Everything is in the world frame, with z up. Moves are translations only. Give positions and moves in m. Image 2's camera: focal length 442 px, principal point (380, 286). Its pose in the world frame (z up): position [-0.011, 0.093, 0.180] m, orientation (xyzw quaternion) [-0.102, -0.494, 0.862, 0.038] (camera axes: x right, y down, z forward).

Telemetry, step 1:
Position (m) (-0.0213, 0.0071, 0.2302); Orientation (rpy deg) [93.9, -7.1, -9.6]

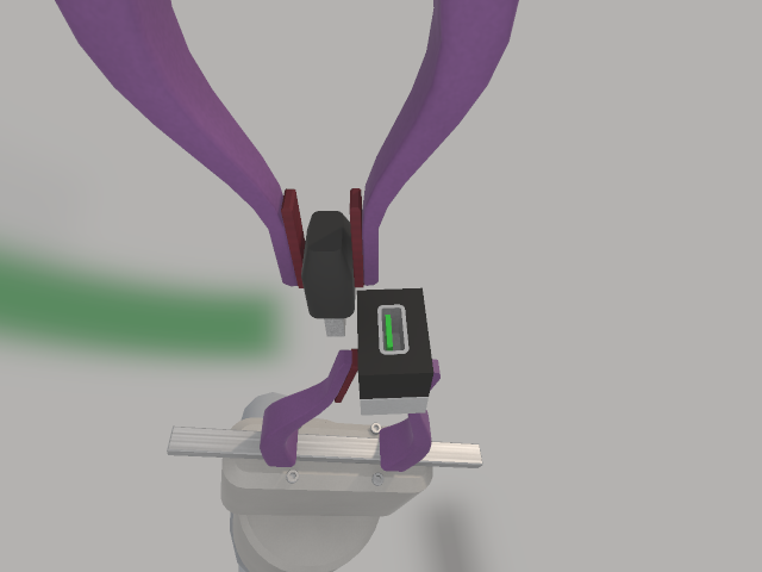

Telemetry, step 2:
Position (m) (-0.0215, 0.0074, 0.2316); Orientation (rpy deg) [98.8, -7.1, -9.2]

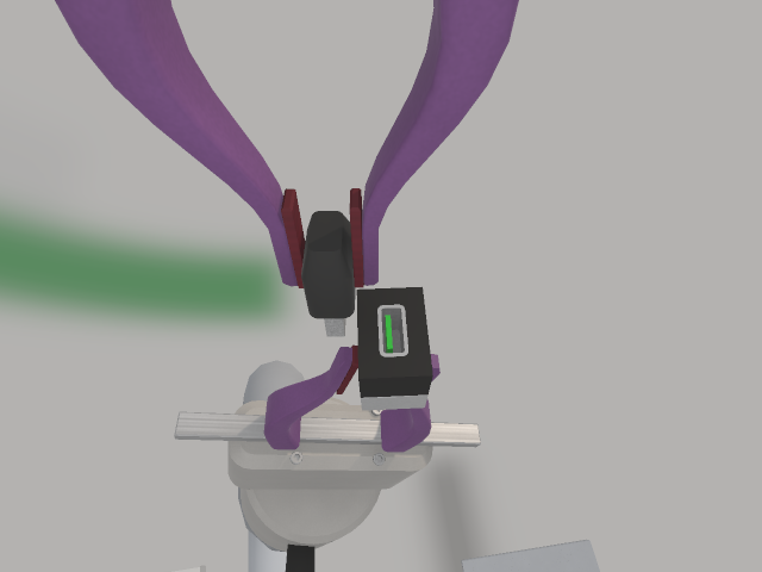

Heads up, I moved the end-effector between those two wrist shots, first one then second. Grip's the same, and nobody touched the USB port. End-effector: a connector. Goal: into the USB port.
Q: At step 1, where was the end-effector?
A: (-0.0213, 0.0071, 0.2302)
